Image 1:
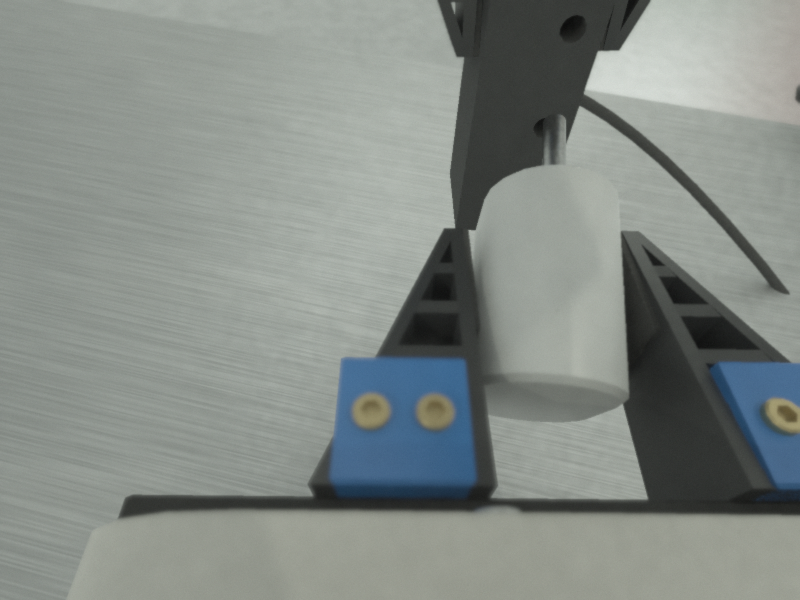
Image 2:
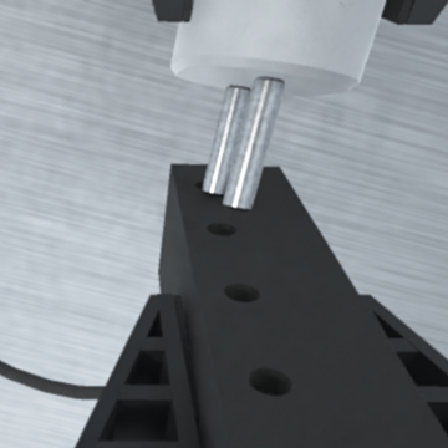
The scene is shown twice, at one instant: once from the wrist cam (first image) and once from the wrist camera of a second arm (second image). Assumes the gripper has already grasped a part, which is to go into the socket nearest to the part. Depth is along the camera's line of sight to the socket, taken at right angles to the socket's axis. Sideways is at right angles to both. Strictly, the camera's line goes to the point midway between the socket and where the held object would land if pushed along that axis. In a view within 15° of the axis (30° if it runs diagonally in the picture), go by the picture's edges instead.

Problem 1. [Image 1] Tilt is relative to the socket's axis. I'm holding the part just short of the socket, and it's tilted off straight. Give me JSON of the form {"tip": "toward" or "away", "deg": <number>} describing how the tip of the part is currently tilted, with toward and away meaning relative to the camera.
{"tip": "toward", "deg": 11}
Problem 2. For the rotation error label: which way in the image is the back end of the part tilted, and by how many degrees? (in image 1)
Left, 13°
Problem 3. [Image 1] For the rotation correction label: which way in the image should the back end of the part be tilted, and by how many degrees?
Right, 13°
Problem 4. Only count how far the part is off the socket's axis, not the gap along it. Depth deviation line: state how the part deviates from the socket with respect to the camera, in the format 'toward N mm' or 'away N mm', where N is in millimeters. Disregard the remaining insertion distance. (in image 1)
toward 5.1 mm
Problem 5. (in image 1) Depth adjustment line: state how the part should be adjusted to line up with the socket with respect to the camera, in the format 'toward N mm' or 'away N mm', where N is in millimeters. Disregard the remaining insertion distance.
away 5.1 mm
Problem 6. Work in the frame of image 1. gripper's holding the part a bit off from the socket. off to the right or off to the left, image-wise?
to the right
